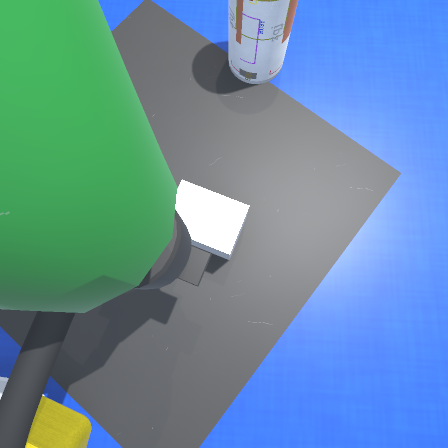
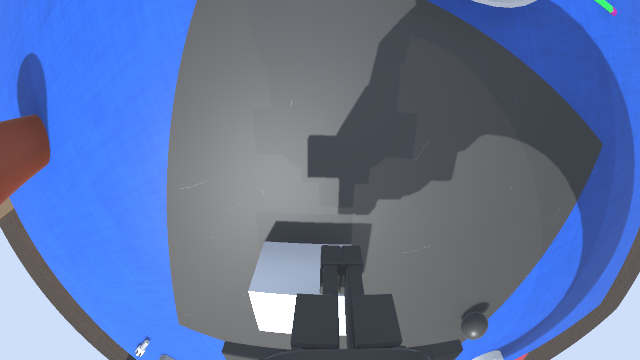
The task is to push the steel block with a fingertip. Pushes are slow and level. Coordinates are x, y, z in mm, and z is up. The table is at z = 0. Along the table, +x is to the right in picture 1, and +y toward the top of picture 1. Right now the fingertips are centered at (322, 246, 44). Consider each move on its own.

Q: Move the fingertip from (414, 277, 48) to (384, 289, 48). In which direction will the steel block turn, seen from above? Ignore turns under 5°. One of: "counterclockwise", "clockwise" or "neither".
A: counterclockwise

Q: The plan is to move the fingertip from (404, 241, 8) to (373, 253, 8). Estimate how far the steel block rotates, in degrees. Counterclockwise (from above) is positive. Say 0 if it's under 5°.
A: -8
